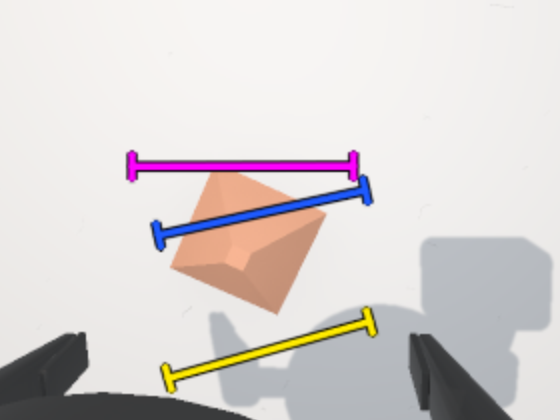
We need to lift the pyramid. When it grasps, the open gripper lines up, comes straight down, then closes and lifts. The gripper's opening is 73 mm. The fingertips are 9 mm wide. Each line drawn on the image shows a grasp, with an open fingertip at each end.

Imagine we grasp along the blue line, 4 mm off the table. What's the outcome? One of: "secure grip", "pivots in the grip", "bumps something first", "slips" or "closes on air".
slips
